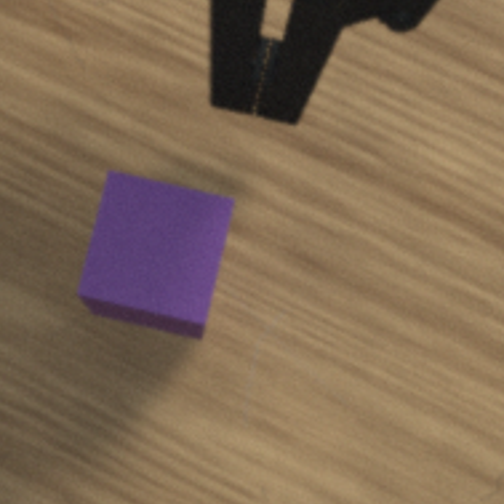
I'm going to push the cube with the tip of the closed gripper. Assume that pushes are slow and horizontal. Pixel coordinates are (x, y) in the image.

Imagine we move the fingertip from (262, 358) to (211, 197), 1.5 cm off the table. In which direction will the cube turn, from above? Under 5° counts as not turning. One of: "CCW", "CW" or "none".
CCW
